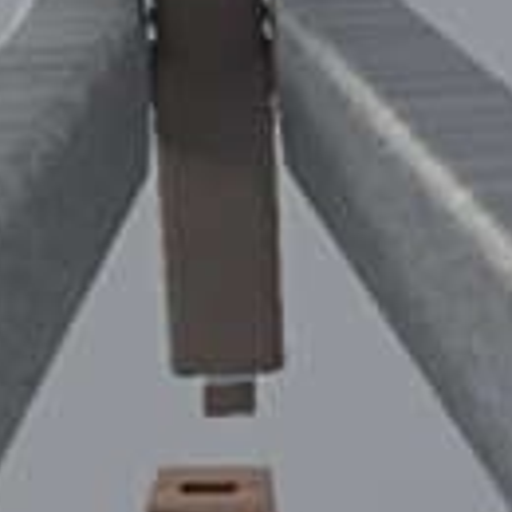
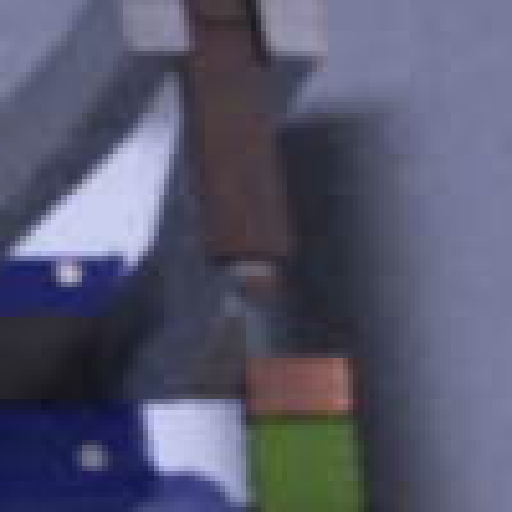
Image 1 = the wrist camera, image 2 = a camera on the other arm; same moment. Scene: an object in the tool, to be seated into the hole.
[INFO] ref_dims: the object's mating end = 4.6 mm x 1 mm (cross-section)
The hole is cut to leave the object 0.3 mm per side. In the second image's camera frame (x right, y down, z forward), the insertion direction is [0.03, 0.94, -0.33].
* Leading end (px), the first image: (230, 413)
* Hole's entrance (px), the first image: (208, 488)
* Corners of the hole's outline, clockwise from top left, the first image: (181, 483), (239, 483), (236, 493), (178, 493)
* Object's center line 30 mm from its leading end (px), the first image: (213, 95)
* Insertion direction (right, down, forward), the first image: [0.13, 0.92, 0.37]
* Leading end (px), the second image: (257, 302)
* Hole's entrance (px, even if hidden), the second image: (290, 368)
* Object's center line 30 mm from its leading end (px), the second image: (216, 67)
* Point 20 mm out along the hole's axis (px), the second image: (273, 202)
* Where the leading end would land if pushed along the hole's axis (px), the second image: (263, 369)
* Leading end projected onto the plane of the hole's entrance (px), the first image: (240, 489)

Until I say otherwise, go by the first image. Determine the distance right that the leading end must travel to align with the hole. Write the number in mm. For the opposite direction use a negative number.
-3

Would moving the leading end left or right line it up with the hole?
Left

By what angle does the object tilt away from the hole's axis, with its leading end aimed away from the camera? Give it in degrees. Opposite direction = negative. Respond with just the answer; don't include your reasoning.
1.2

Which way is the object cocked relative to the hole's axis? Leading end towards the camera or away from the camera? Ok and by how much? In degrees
Away, 1.2°
